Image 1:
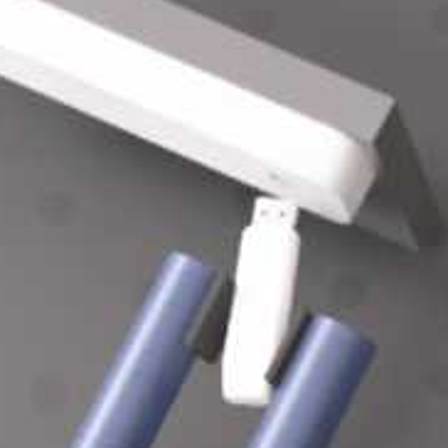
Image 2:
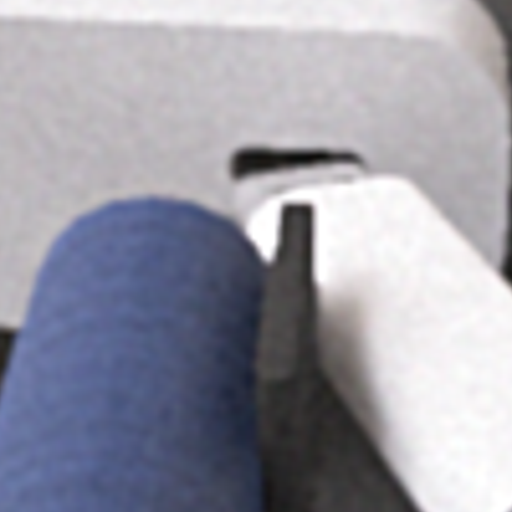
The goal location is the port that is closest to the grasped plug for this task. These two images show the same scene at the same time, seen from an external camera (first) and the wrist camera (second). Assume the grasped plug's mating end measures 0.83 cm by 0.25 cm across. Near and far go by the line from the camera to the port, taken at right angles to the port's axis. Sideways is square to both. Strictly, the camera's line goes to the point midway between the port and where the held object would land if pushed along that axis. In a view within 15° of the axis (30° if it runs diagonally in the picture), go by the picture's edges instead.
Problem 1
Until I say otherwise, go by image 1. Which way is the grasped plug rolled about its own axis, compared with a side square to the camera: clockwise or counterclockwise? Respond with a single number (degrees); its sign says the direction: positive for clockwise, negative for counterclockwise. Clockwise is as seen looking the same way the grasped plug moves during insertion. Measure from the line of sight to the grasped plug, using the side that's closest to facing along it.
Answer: -18
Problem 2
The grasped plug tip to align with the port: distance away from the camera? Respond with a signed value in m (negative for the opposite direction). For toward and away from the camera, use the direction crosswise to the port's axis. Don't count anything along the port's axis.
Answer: 0.0008
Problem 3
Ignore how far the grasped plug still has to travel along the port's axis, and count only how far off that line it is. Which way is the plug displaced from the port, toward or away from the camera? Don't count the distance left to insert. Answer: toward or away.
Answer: toward
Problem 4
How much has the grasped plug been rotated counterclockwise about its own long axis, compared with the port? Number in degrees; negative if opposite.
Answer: 3
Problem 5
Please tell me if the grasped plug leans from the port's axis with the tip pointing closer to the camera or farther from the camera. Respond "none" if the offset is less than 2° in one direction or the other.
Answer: farther
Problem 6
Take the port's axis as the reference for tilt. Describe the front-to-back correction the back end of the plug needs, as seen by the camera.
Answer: Leaning away from the camera
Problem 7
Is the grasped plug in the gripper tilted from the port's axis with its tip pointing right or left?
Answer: left
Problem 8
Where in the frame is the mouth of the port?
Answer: (287, 182)
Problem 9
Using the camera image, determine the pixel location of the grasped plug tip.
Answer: (277, 201)
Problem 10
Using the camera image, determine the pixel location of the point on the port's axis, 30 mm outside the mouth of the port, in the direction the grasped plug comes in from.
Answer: (215, 311)
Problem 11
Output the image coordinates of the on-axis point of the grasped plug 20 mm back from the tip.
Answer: (263, 294)
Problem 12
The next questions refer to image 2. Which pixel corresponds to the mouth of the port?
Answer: (296, 168)
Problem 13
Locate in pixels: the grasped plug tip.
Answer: (299, 187)
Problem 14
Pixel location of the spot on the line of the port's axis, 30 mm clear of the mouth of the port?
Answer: (261, 409)
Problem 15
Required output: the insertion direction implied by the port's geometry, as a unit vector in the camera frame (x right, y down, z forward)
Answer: [0.00, -0.37, 0.93]
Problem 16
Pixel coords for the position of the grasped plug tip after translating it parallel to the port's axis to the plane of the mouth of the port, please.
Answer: (303, 157)
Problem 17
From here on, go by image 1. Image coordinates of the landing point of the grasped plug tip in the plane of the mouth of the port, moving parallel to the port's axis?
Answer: (288, 182)
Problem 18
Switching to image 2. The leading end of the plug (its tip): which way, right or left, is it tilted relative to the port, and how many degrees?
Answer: Left, 20°
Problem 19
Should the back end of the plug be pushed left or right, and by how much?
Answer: Left, 20°
